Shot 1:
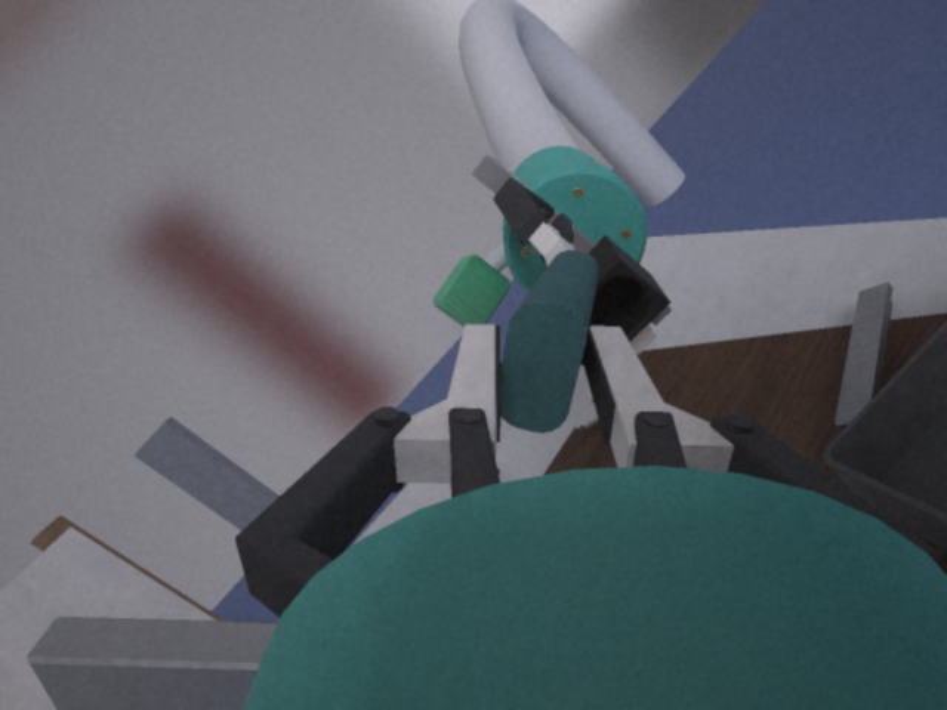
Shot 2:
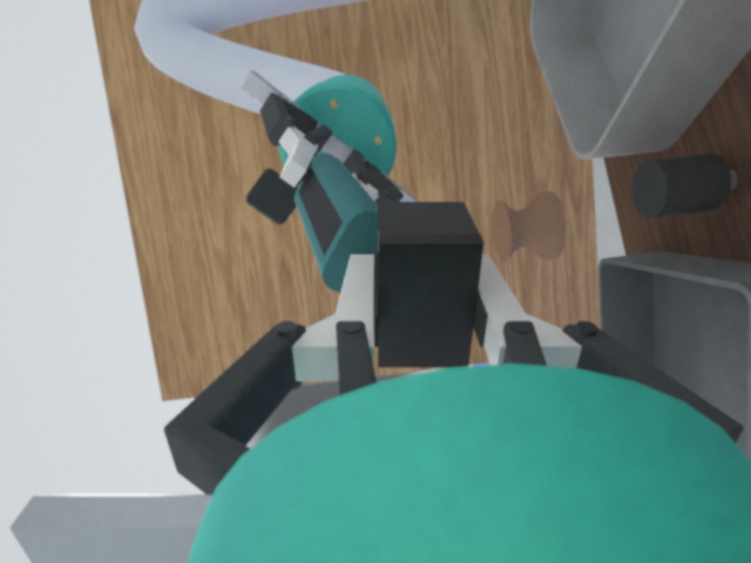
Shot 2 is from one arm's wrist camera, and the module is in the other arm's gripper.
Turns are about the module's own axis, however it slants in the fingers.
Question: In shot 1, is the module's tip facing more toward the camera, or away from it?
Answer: Away
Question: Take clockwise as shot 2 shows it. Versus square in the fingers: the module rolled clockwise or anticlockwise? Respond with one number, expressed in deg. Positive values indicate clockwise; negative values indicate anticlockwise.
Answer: -8.8
